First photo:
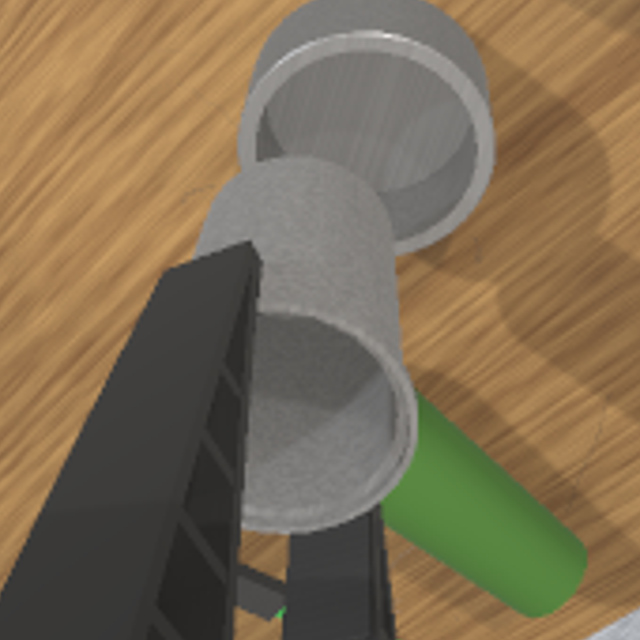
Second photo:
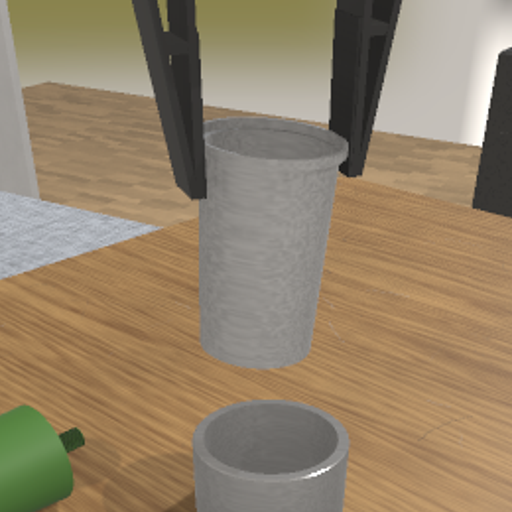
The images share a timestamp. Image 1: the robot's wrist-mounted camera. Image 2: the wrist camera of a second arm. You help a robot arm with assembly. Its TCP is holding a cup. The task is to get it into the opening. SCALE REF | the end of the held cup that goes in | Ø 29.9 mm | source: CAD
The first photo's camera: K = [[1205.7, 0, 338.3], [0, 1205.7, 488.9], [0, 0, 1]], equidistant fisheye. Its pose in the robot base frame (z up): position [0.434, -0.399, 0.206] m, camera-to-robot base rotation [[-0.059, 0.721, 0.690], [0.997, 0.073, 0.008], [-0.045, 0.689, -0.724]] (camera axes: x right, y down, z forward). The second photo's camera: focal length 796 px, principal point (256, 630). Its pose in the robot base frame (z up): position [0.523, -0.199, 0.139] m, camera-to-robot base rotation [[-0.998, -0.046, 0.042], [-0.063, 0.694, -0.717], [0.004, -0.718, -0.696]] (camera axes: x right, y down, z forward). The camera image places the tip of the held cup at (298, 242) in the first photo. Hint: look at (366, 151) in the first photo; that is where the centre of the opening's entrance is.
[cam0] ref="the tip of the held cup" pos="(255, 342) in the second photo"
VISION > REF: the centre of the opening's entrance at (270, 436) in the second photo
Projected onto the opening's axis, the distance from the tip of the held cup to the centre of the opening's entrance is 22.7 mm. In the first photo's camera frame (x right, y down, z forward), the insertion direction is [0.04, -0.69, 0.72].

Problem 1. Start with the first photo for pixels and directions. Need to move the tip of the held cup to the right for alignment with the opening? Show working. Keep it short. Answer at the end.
Tip at (298, 242), opening at (366, 151)
Gap along the axis ≈ 22.7 mm
Pushed straight in, it lands at (307, 173)
Its miss has a component of 56.1 px to the left
Scale that way ≈ 5.85 px/mm
Offset = 56.1 / 5.85 = 9.6 mm
=> yes

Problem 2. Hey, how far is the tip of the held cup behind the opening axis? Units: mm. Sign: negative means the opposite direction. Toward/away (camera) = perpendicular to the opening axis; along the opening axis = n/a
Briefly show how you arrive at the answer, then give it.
The first photo: tip at (298, 242), opening at (366, 151)
The second photo: tip at (255, 342), opening at (270, 436)
Let g be the gap along the axis, d the offset away from the first photo's camera, and s the offset to the right in the first photo
s ≈ -9.6 mm
In the first photo it looks 14.8 mm out along the axis: 0.46 g + 0.89 d + 0.04 s = 14.8
In the second photo it looks 24.6 mm out along the axis: 0.86 g + 0.03 d - 0.51 s = 24.6
Solving: g = 22.7 mm, d = 5.3 mm
=> 5.3

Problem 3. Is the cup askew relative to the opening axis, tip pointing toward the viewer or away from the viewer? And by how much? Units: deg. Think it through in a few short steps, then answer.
Tip at (298, 242)
30 mm back along its center line: (284, 345)
If it were straight, that would be at (282, 357)
The difference has a component of 11.9 px toward the viewer
At about 5.81 px/mm, that's 11.9 / 5.81 = 2.0 mm
Its back end leans asin(2.0 / 30) = 4° that way, so its tip points away from the viewer
=> 4° away
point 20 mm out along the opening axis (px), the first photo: (362, 210)
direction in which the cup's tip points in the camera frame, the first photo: [0.03, -0.64, 0.77]
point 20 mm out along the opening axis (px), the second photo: (272, 369)
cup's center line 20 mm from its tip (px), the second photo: (260, 266)
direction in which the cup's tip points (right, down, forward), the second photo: [-0.07, 0.71, 0.70]
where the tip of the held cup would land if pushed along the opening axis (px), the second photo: (254, 418)

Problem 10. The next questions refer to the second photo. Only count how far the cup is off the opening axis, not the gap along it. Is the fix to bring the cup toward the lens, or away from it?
Toward the lens, 10.0 mm.

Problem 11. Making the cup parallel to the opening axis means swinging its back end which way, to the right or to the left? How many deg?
4° left
